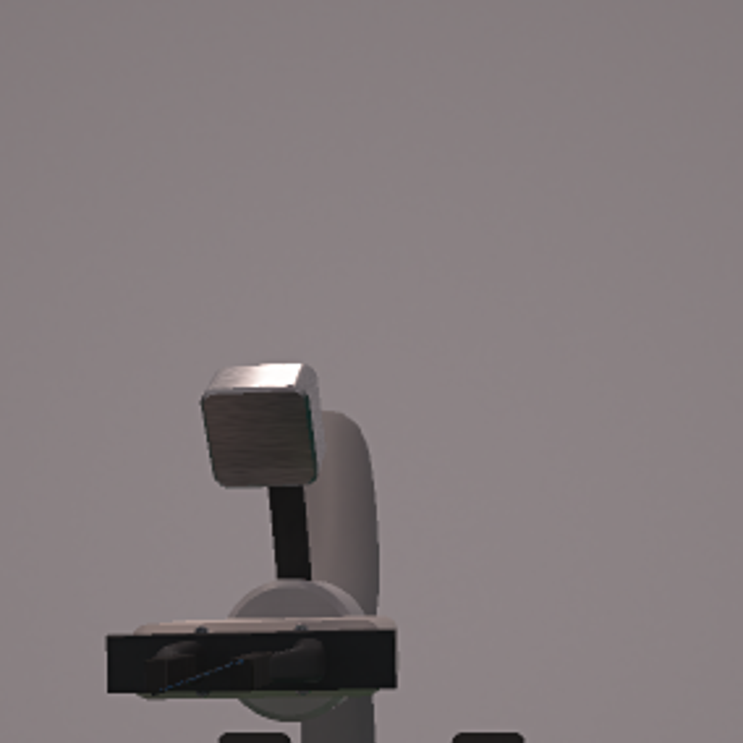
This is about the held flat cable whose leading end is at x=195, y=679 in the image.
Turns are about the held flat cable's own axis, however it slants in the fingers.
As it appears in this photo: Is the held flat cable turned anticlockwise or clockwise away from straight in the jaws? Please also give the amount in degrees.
Anticlockwise, 19°

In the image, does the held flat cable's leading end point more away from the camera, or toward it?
Toward
